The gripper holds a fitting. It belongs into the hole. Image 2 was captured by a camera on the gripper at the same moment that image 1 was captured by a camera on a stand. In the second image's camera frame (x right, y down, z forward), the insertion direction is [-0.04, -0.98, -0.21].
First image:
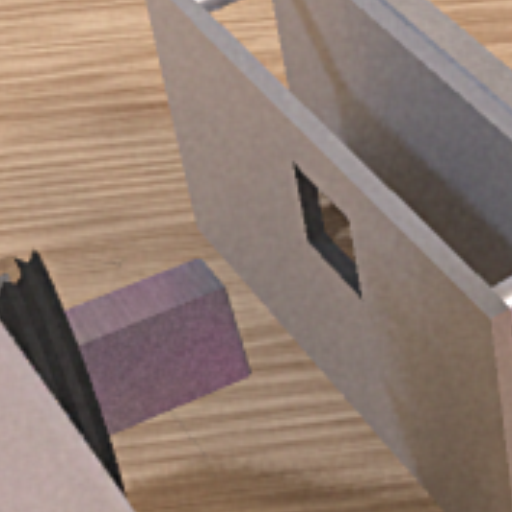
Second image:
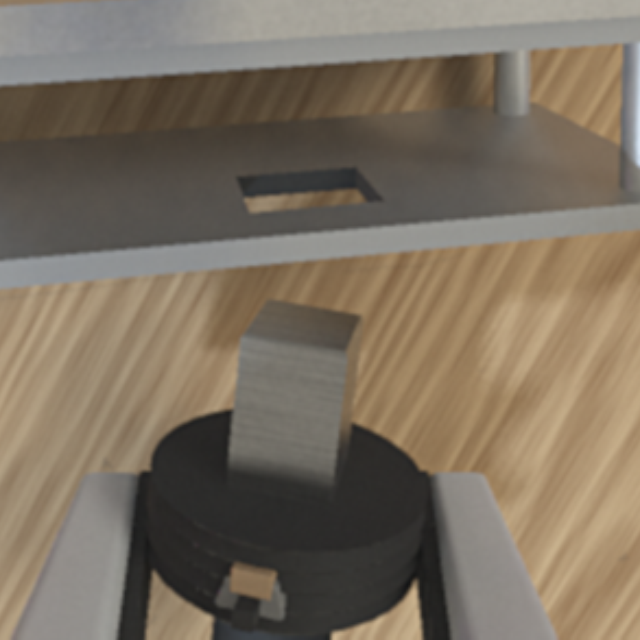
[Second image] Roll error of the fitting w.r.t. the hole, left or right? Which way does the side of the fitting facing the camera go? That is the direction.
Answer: left
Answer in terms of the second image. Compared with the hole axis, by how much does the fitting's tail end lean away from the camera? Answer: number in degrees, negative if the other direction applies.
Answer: -1
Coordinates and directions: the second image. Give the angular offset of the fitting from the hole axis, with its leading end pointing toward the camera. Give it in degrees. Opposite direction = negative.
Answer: -1
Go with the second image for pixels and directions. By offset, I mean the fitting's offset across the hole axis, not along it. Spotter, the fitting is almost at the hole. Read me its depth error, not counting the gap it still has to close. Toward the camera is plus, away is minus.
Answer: -5.0 mm
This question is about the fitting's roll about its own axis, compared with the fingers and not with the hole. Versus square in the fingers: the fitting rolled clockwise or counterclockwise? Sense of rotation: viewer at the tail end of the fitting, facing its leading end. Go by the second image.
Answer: counterclockwise
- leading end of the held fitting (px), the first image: (226, 315)
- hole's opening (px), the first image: (327, 230)
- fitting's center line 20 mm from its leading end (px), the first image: (71, 378)
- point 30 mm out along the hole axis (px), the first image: (113, 342)
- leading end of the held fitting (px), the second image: (305, 323)
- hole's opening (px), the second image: (307, 211)
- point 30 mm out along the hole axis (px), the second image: (317, 457)
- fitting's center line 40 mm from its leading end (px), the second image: (272, 621)
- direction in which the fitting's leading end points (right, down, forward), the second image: [0.10, -0.98, -0.19]
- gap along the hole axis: 15.4 mm
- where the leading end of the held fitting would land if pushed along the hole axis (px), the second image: (299, 198)
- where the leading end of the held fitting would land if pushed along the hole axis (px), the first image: (332, 259)
